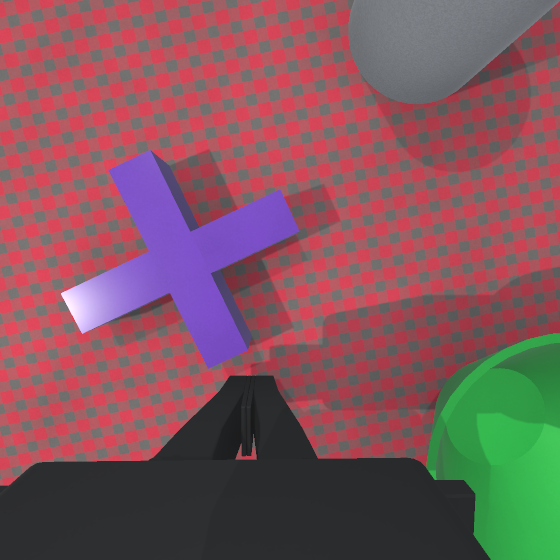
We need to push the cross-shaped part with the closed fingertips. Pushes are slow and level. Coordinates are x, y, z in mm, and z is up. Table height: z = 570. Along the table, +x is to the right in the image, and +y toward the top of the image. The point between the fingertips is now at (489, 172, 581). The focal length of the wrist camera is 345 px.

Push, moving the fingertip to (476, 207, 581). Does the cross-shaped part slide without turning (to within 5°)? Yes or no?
Yes

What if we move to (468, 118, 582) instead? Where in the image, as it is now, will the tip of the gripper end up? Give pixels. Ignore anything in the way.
(207, 511)

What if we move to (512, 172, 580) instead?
(303, 393)

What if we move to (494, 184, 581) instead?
(263, 370)
